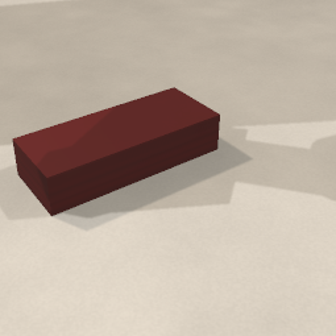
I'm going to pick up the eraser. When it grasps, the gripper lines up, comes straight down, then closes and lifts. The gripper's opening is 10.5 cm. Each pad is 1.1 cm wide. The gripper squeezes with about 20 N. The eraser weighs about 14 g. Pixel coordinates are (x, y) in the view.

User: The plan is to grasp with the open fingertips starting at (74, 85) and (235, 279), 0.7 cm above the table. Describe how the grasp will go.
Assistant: It's held firmly, and lifts cleanly.
